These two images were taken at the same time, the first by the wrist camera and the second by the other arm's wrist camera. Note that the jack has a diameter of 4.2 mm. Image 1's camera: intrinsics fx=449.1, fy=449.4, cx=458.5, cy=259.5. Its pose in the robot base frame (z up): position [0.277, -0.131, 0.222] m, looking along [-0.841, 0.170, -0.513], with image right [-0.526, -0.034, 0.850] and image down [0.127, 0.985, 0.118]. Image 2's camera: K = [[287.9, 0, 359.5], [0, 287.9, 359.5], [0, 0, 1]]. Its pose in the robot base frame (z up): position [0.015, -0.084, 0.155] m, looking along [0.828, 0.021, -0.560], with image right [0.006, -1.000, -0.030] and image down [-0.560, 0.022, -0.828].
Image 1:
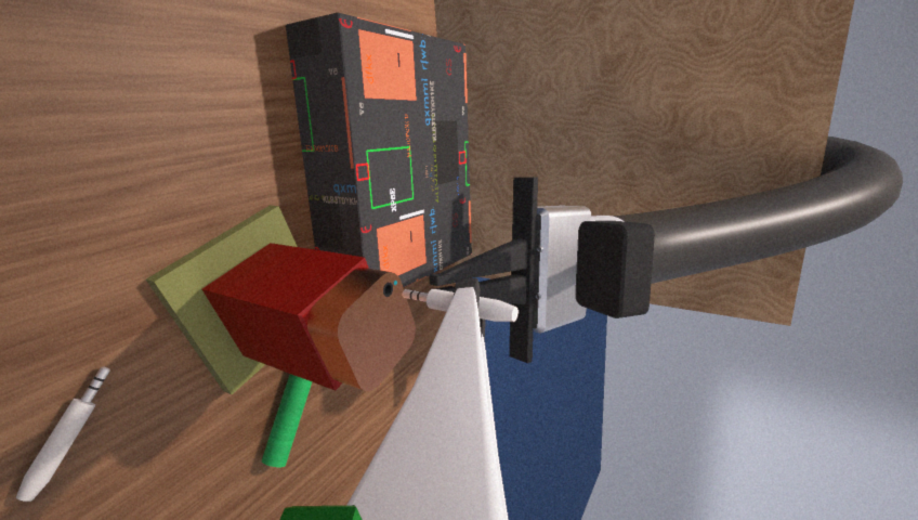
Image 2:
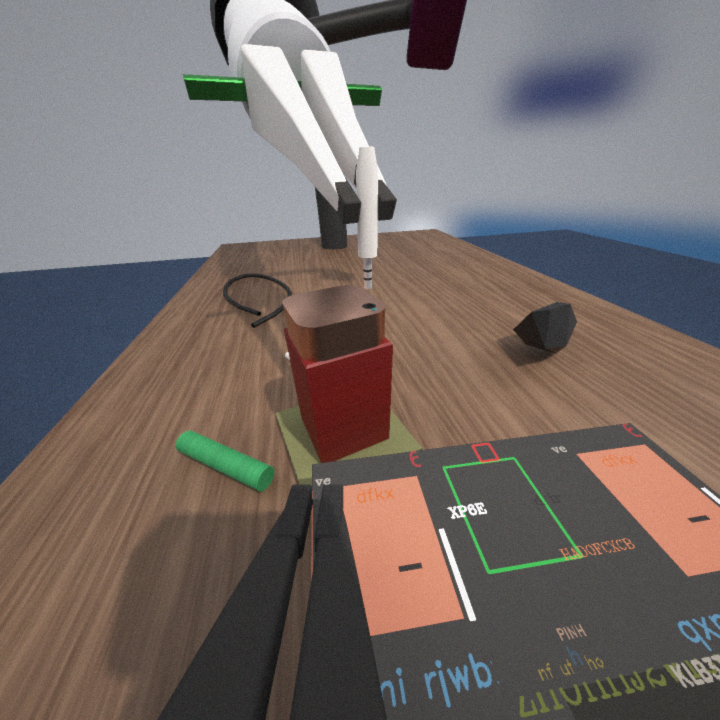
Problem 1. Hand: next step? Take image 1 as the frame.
It's lined up and straight, so guide it straight in.
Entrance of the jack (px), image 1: (388, 289)
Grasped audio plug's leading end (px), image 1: (404, 293)
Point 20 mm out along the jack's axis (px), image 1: (426, 297)
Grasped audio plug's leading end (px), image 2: (367, 288)
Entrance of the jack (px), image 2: (369, 306)
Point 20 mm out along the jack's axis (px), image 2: (368, 260)
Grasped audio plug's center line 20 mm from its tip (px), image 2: (367, 239)
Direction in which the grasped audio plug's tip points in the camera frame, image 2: [0.02, 0.82, 0.57]
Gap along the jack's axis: 8.2 mm
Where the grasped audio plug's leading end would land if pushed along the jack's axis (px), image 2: (368, 306)
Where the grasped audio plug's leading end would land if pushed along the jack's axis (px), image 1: (388, 290)
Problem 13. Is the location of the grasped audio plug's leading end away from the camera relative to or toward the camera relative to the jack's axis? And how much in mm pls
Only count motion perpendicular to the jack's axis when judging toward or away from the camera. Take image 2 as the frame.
Toward, 0.3 mm
